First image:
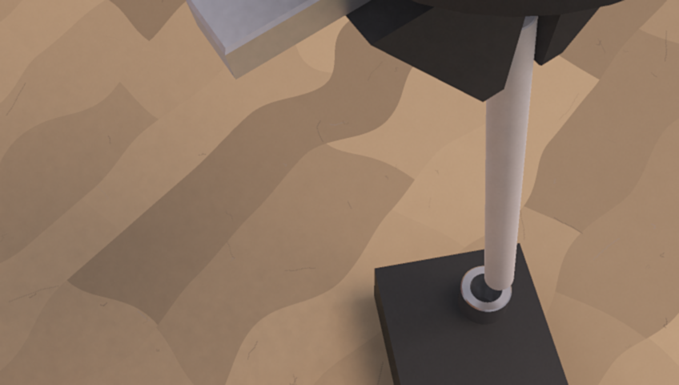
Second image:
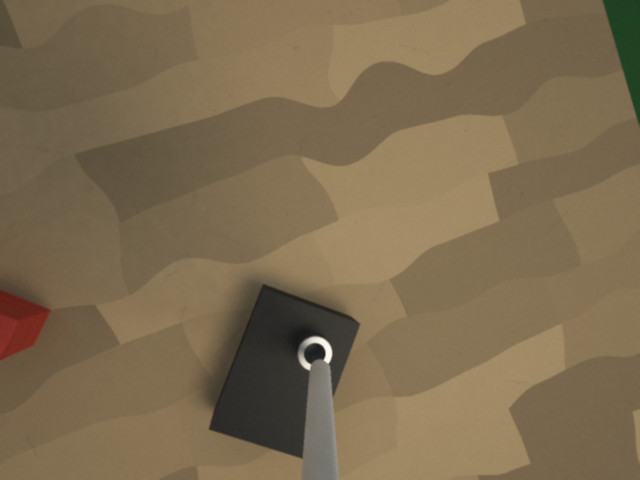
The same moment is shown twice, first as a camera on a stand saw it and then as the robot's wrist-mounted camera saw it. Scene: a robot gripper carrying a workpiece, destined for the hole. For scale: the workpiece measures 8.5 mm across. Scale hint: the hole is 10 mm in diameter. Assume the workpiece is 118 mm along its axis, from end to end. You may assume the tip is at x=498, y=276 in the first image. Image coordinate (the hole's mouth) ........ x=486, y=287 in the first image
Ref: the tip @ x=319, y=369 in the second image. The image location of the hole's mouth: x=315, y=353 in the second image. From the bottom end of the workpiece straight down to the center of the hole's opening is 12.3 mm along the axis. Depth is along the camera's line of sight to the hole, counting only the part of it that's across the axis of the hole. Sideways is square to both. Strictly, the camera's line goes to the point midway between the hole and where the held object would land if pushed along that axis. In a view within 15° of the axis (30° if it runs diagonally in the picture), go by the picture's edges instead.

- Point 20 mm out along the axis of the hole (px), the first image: x=494, y=256
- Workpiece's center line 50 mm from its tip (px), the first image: x=502, y=198
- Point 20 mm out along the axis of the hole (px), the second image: x=321, y=367
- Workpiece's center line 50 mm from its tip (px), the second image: x=319, y=424
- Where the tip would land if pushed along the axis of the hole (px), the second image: x=316, y=361
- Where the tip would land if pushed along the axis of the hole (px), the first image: x=493, y=295

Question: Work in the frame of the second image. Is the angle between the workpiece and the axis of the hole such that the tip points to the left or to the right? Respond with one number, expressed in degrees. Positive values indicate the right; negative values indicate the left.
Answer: 7.7

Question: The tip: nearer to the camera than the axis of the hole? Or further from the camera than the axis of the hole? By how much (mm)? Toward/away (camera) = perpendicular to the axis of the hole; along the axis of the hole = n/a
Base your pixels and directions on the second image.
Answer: Further, 3 mm

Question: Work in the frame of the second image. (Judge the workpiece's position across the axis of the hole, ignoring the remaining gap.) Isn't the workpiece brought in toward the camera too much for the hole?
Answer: No

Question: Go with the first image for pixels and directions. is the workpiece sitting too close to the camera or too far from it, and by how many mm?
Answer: too close to the camera, 2 mm

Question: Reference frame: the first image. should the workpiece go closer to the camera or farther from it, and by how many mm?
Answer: farther from the camera, 2 mm
